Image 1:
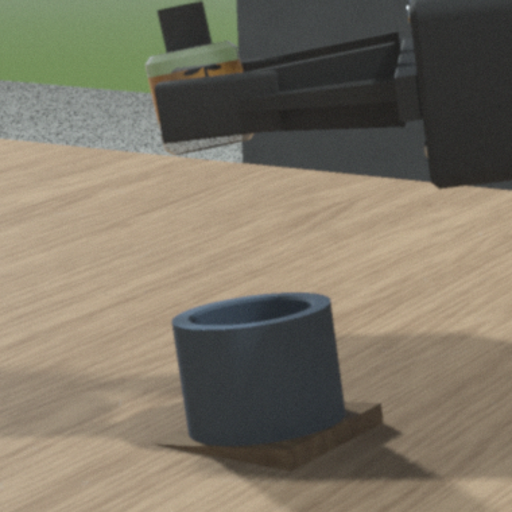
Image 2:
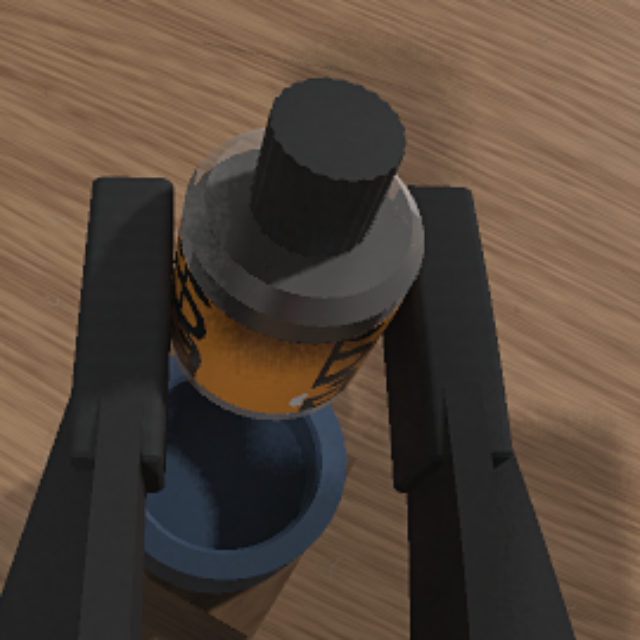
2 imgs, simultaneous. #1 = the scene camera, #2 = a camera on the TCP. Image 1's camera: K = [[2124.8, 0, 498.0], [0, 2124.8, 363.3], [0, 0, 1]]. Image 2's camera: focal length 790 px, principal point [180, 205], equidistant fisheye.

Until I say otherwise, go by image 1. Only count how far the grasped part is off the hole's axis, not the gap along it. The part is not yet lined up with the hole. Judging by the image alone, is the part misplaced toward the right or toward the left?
Toward the left
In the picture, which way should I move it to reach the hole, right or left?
right
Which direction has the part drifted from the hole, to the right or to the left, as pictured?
It has drifted to the left.
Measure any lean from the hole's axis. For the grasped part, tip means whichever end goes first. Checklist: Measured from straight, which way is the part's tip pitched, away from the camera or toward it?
The tip is pitched 5° toward the camera.
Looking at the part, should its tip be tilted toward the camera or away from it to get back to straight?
away
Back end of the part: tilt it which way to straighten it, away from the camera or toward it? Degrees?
Toward the camera, 5°
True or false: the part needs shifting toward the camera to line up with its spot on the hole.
True
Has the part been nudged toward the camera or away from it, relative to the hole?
Away from it
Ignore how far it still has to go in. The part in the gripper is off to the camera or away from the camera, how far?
Away from the camera, 2.5 mm.
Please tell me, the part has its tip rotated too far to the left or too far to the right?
Too far to the right.
